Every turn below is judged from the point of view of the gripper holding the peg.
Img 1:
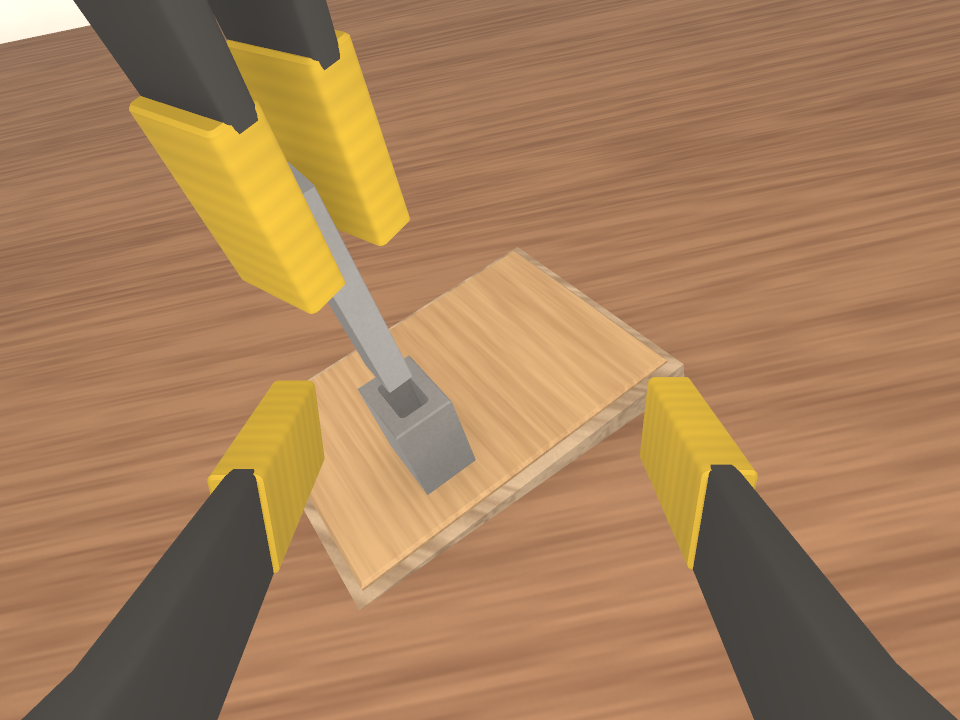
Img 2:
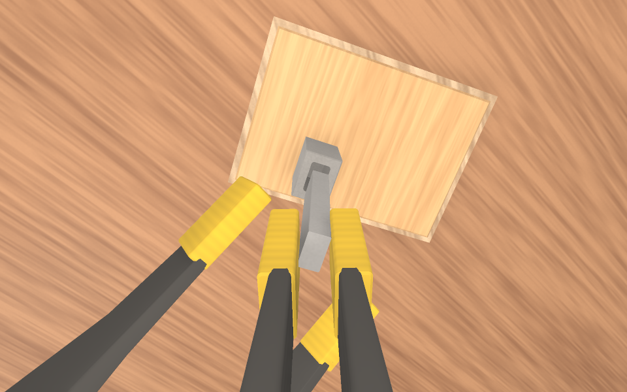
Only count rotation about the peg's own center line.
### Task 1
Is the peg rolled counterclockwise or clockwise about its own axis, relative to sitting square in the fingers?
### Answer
clockwise
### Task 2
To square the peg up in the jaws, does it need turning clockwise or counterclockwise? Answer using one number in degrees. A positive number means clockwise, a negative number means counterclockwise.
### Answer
-18
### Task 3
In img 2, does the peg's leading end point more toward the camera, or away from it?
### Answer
away
